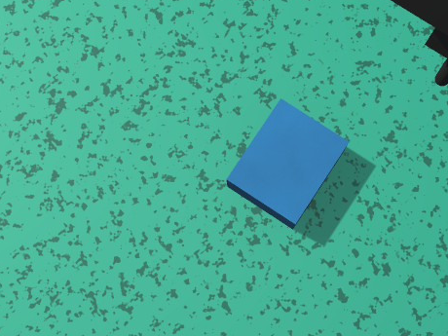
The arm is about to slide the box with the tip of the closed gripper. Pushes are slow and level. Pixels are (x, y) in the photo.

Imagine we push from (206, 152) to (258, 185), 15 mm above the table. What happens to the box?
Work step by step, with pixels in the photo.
In the photo, it goes mostly right.
The center of mass is at (286, 164).
The push's line passes below the center of mass.
Pushing right, below the center of mass, turns it counterclockwise.
Answer: It slides, and turns counterclockwise by about 25° (seen from above).
